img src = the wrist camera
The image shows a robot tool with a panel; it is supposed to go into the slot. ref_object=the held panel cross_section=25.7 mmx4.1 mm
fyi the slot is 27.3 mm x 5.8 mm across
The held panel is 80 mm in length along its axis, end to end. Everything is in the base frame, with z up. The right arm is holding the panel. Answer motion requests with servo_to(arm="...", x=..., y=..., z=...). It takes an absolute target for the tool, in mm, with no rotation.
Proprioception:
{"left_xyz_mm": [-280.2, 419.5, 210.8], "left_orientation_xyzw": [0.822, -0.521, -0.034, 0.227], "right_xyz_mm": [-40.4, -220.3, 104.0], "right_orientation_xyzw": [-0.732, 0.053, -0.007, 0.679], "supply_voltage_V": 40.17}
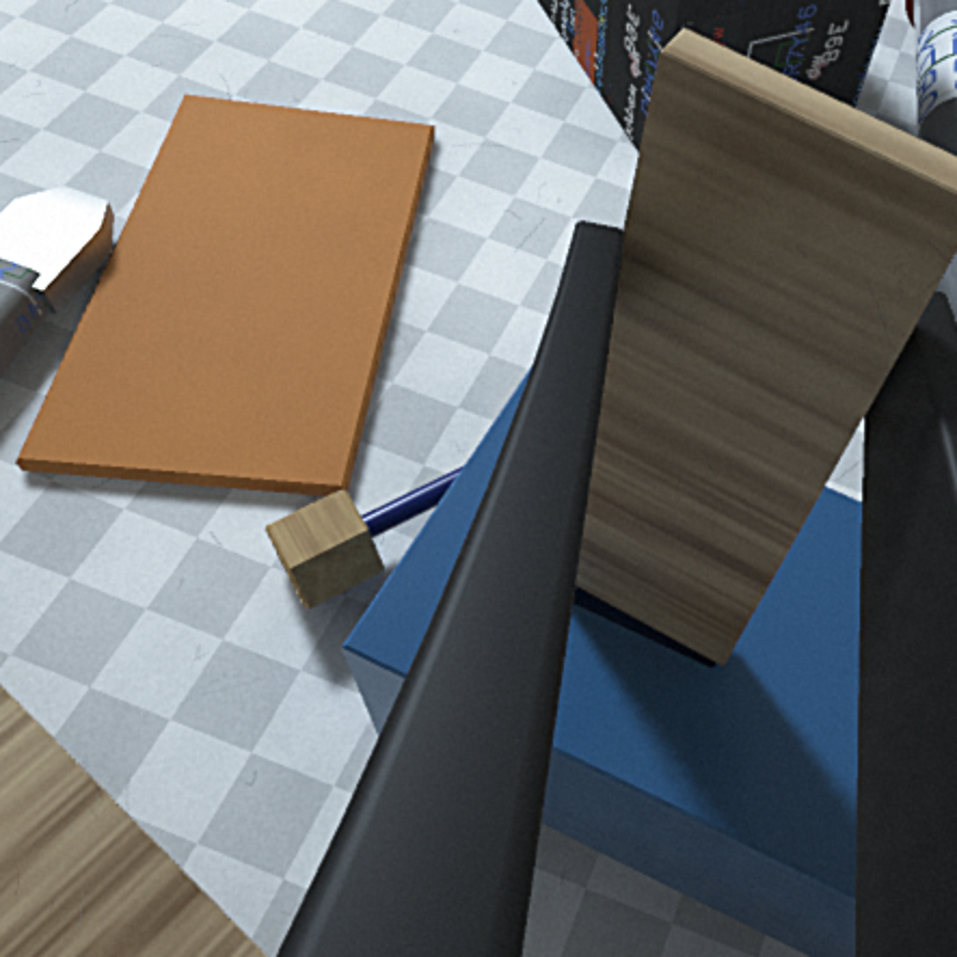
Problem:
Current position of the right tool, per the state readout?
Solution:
[-40.4, -220.3, 104.0]
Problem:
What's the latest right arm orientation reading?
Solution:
[-0.732, 0.053, -0.007, 0.679]
